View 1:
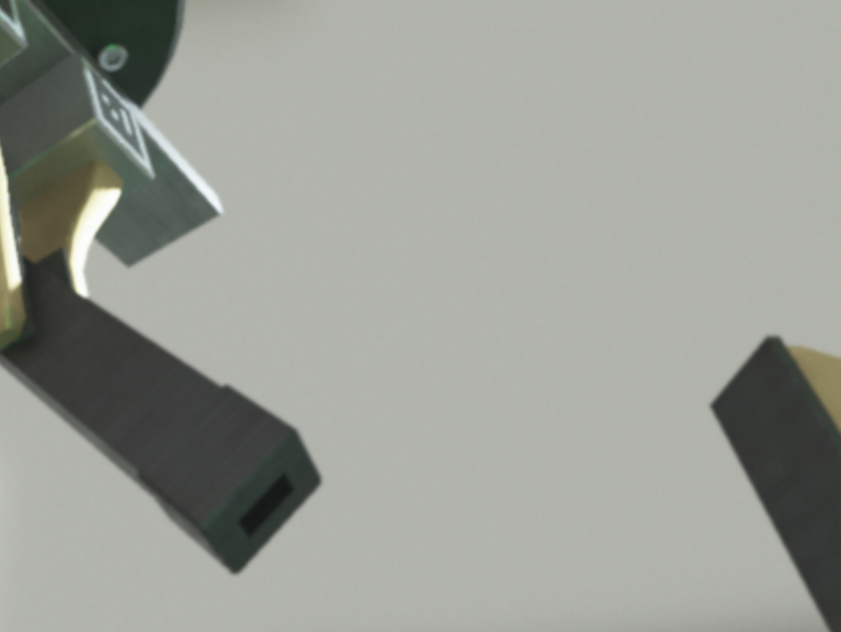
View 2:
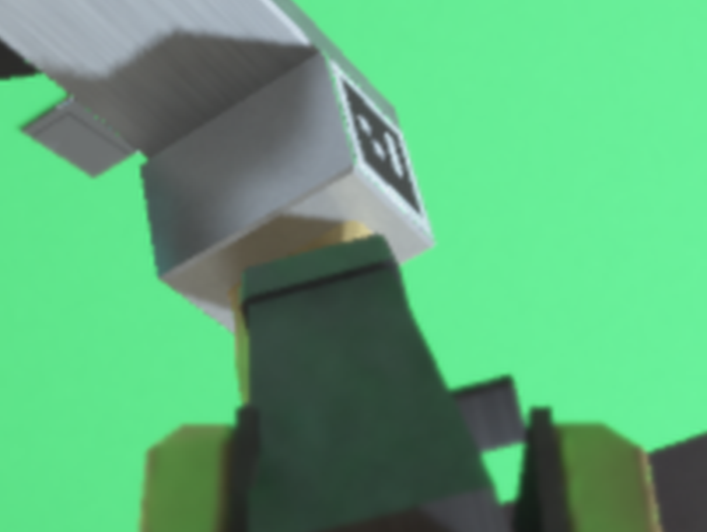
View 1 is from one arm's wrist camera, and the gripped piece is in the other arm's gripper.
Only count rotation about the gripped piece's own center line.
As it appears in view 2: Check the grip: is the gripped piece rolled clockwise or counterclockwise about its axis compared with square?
counterclockwise
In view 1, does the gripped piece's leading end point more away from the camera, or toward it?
toward
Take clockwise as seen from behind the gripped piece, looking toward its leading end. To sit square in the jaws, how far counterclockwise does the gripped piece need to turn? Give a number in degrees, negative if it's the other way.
-14
